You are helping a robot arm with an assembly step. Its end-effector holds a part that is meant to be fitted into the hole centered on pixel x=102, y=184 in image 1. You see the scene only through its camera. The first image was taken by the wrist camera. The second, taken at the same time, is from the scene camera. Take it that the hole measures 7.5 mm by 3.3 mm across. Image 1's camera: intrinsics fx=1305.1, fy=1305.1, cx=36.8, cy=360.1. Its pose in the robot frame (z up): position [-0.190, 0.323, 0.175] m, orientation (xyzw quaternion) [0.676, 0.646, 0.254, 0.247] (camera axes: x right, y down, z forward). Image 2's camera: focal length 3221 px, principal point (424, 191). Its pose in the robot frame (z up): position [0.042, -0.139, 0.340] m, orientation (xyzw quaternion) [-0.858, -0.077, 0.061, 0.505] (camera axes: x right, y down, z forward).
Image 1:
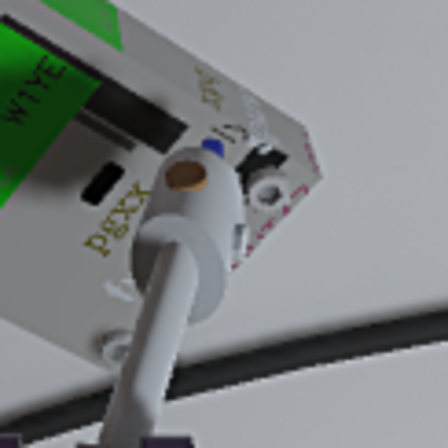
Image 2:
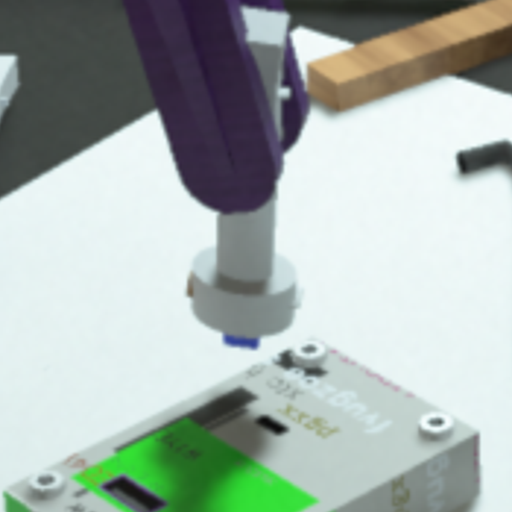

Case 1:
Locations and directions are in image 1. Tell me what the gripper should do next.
Swing the part's back end 20 degrees right and 6 degrees to the near side, pivoting on its leading end. Twist it 40 degrees clockwise, as seen from its back end. Shift the part 15.2 mm left and 6.3 mm to the far side. Then slide it straight in.
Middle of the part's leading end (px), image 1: (213, 158)
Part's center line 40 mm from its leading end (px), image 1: (139, 394)
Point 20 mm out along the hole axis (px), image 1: (112, 272)
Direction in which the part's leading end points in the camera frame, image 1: [0.29, -0.75, 0.59]
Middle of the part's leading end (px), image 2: (241, 342)
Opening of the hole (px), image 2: (271, 424)
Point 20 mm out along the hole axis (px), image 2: (266, 329)
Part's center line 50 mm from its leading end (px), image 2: (249, 160)
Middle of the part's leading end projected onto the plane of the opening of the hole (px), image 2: (243, 379)
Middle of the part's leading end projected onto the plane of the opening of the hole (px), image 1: (205, 125)
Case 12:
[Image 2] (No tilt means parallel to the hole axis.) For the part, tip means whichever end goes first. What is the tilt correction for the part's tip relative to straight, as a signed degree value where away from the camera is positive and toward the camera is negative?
-20°
